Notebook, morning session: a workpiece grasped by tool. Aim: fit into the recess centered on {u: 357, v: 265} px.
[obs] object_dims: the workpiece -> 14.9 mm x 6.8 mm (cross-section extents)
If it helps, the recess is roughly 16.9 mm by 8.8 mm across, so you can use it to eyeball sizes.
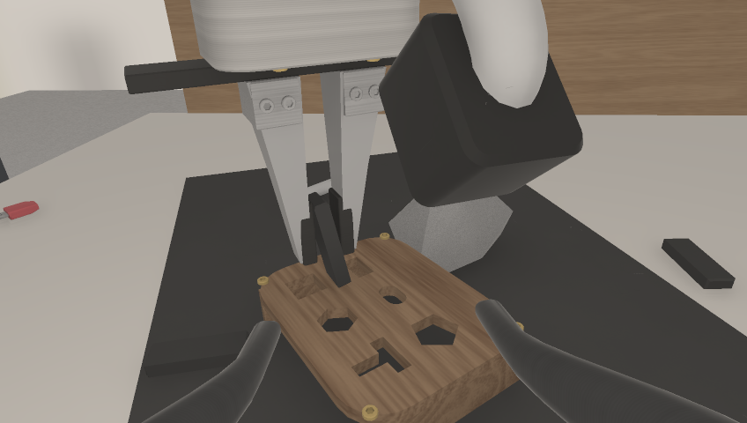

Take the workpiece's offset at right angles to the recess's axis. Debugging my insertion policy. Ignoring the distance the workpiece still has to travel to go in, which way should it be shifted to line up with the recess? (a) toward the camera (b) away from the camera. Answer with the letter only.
b

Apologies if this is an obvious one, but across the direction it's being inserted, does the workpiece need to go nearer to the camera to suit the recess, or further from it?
further

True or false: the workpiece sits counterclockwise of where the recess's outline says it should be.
False.

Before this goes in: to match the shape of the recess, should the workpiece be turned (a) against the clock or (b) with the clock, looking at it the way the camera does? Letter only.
a

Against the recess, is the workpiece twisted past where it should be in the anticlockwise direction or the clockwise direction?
clockwise

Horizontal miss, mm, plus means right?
-9.6 mm

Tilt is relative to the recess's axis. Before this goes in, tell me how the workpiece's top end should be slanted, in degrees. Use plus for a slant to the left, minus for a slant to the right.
-10.0°

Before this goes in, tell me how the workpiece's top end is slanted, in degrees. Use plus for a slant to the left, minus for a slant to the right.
+10.0°

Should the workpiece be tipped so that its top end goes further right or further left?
right

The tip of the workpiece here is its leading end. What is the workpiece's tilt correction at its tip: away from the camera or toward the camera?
The tip needs 3.2° toward the camera.

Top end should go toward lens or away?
away

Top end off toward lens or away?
toward
